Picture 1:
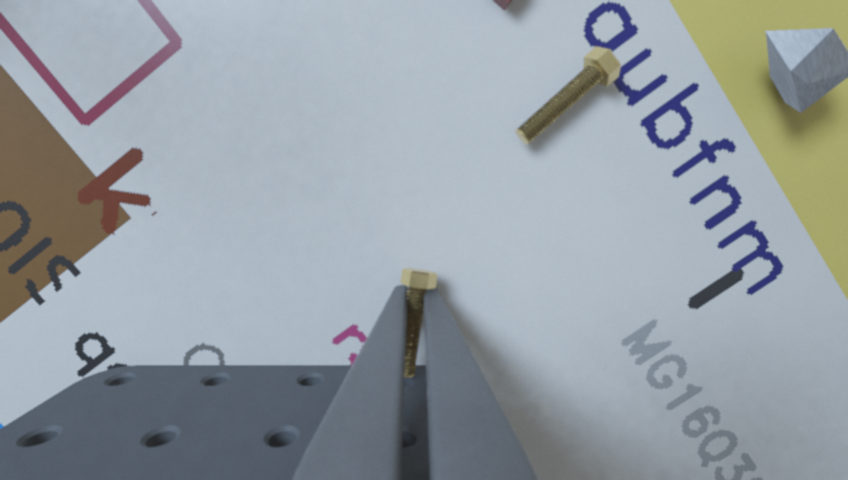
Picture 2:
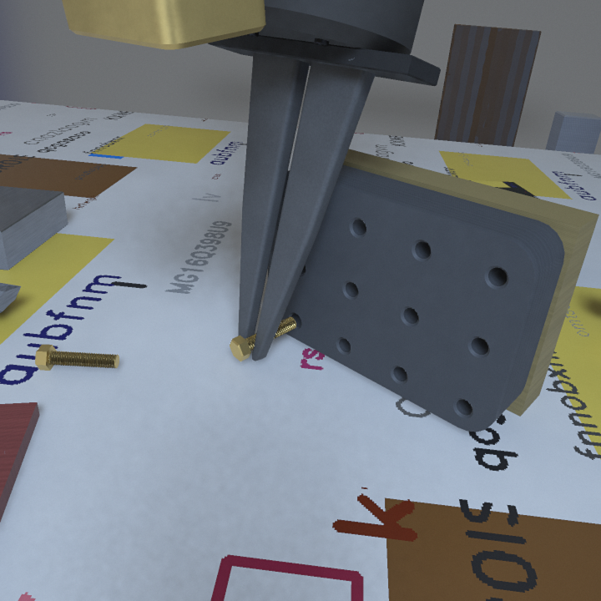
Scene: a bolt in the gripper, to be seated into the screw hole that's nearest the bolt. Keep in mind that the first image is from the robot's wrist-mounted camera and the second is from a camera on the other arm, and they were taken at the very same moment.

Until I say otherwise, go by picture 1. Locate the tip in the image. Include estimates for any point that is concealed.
(405, 374)

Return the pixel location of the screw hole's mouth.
(405, 379)

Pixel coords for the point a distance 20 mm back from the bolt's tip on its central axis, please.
(414, 309)

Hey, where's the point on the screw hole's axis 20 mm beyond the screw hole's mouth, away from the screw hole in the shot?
(405, 316)

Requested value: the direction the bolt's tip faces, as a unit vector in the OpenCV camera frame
[-0.14, 0.99, 0.03]

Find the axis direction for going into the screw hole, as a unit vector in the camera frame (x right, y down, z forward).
[0.00, 0.99, 0.16]

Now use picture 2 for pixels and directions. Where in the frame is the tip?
(292, 322)

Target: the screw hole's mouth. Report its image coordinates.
(295, 321)

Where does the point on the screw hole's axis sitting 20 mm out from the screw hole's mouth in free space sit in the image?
(264, 336)

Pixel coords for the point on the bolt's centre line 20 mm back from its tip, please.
(257, 339)

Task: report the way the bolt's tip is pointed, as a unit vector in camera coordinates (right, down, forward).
[0.77, -0.36, 0.53]

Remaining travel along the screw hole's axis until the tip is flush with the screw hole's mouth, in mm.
1.7 mm

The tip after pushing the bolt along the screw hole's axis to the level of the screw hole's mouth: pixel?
(295, 321)

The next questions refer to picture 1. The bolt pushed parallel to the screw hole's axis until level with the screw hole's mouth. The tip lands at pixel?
(405, 379)

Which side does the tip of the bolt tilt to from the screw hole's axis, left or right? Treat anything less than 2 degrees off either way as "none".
Left

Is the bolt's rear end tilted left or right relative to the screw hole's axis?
Right

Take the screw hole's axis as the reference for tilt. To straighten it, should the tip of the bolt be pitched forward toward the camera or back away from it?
The tip should be pitched back away from the camera.

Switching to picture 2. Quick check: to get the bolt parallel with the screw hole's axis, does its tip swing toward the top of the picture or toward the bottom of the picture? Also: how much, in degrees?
0 degrees

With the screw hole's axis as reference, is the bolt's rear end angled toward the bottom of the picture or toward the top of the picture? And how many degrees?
0 degrees
